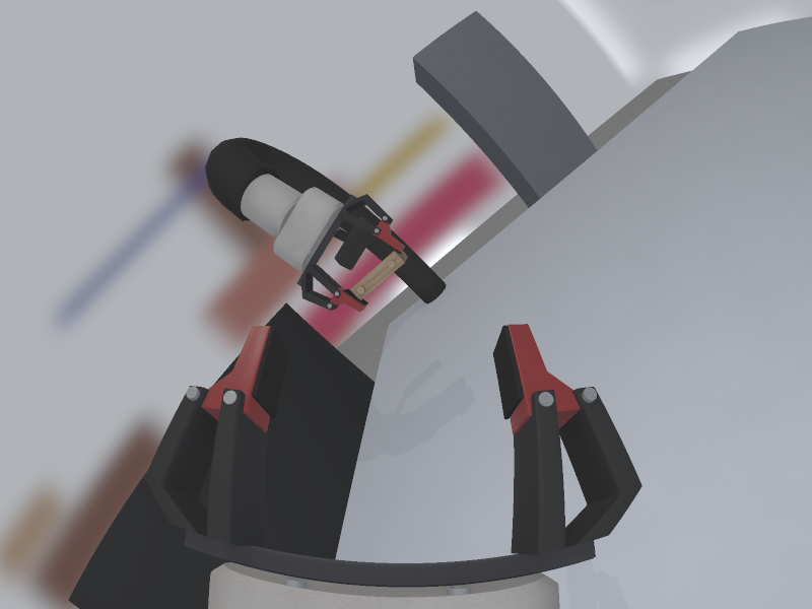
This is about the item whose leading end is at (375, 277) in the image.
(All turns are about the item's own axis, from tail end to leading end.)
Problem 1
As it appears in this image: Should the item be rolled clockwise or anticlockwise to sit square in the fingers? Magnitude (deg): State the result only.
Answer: 16 degrees anticlockwise
